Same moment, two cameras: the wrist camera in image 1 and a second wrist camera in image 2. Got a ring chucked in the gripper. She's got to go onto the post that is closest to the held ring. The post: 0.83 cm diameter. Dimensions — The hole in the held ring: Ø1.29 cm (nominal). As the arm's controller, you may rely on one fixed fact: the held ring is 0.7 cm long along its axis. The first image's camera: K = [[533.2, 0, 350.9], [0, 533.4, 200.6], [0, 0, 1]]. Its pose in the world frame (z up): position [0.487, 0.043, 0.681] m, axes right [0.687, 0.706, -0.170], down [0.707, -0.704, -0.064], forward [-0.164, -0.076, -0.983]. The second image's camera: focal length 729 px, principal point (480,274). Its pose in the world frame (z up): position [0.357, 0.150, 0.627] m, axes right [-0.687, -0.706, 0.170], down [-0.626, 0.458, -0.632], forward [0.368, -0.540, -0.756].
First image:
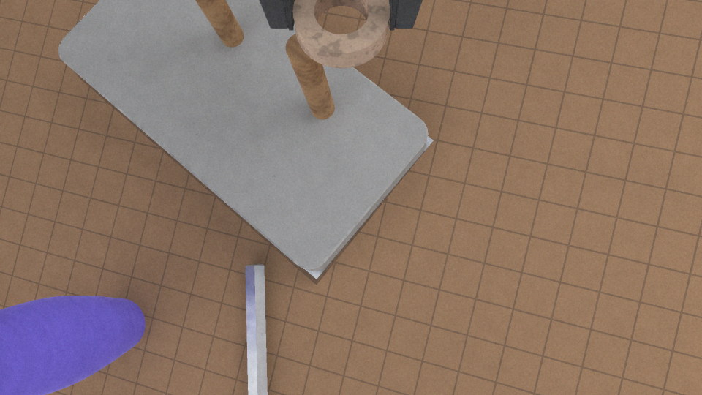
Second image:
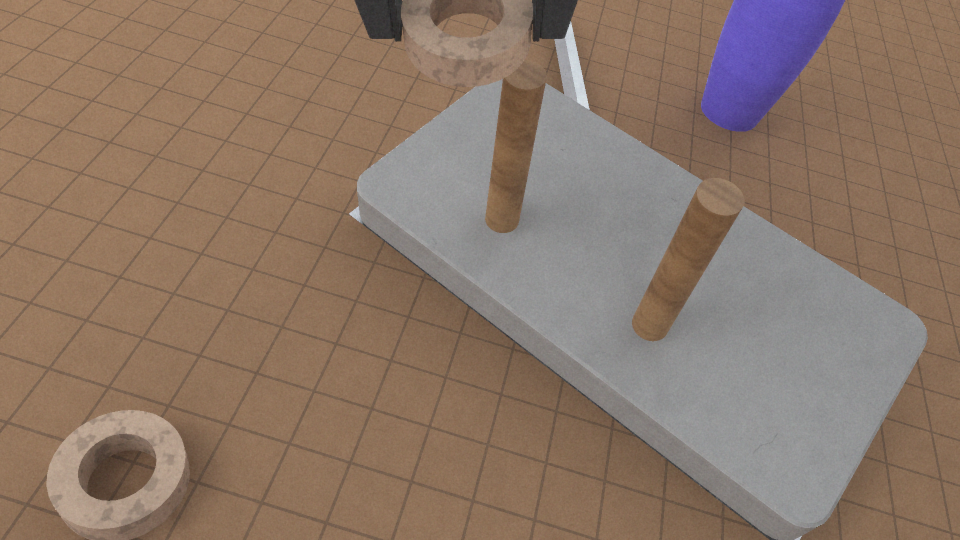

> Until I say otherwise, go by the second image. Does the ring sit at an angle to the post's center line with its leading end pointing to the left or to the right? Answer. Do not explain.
right

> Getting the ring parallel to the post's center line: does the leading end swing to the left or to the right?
left

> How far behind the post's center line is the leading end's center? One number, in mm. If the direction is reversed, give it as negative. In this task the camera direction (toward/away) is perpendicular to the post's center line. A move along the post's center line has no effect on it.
-1.7

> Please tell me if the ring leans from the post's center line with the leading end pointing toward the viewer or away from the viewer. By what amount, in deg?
6° away

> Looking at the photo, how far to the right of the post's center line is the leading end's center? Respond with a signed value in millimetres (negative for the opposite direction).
-11.4

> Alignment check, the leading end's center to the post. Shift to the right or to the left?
right
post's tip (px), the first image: (301,47)
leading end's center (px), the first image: (342,28)
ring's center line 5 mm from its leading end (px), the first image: (341,15)
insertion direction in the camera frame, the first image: [0.07, 0.18, 0.98]
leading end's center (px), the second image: (467,39)
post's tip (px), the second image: (525,74)
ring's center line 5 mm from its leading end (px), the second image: (467,18)
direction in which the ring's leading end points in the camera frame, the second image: [0.00, 0.45, 0.89]
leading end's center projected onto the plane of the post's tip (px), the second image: (465,73)
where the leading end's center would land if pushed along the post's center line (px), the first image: (344,43)
